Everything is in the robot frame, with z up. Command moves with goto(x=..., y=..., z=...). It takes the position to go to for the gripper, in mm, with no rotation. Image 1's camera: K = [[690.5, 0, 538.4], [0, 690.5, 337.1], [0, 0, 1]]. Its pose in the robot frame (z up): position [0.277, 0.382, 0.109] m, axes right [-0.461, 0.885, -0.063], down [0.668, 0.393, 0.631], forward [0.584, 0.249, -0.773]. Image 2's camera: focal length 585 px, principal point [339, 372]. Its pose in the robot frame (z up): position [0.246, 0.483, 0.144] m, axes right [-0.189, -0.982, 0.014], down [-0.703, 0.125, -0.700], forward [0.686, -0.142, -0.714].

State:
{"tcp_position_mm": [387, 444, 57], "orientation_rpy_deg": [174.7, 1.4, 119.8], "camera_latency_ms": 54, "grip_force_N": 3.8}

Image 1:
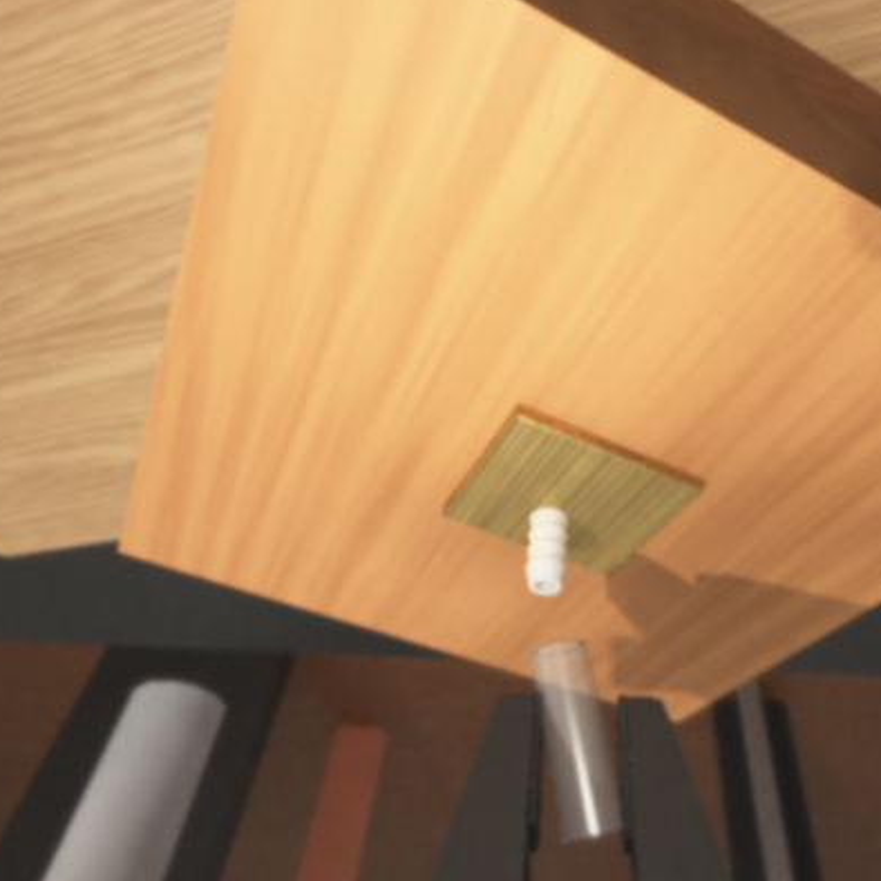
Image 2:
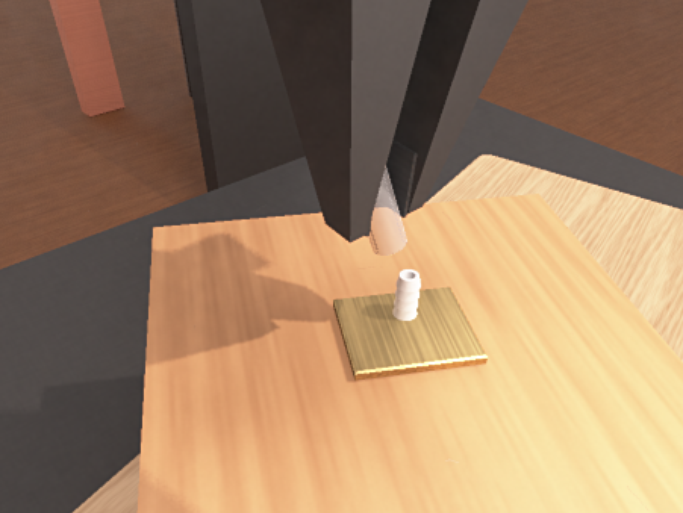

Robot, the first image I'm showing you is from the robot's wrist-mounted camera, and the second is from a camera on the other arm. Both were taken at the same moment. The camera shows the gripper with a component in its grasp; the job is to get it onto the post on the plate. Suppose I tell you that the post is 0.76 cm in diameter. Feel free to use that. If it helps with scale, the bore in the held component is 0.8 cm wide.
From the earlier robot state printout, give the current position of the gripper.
[387, 444, 57]
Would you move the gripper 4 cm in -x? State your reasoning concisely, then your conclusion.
Now at [387, 444, 57]
Move by [-40, 0, 0]
x: 387 - 40 = 347
y: 444 + 0 = 444
z: 57 + 0 = 57
=> goto(x=347, y=444, z=57)
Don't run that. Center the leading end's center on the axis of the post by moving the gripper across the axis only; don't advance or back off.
goto(x=383, y=438, z=57)
